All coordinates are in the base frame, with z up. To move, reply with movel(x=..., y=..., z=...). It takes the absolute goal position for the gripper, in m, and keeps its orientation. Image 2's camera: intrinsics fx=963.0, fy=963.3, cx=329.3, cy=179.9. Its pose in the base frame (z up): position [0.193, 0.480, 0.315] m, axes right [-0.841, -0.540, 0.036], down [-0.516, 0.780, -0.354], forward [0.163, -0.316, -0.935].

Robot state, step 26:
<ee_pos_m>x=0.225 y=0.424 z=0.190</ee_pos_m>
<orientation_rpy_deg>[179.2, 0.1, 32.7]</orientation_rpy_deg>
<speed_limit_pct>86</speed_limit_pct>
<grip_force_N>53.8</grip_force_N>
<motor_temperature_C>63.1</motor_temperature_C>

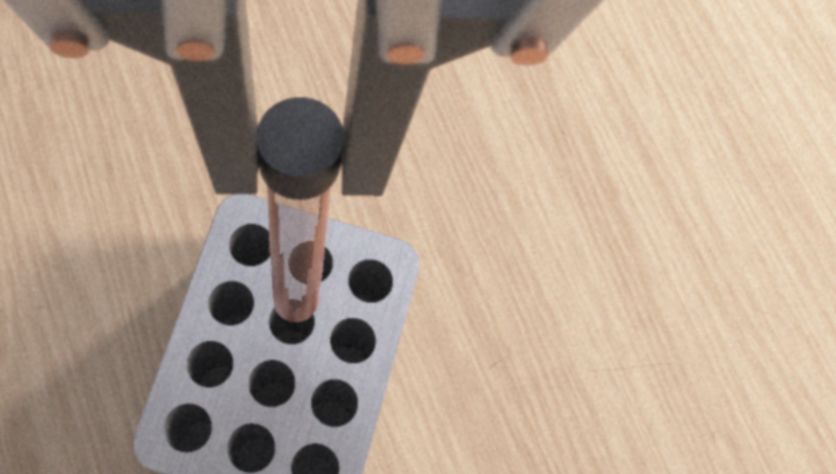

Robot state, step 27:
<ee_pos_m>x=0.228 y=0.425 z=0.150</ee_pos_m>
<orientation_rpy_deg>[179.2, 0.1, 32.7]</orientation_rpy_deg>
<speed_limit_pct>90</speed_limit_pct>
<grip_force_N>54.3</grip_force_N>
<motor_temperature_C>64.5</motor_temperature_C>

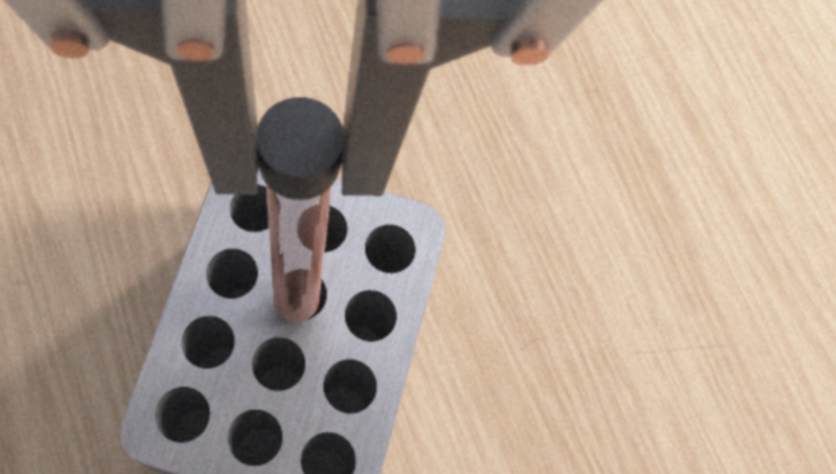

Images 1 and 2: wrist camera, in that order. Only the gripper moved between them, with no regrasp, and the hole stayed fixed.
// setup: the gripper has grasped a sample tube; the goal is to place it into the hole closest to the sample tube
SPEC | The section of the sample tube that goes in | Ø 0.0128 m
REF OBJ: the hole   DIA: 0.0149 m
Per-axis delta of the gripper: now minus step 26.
x=0.003 y=0.001 z=-0.040
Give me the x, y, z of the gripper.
x=0.228 y=0.425 z=0.150
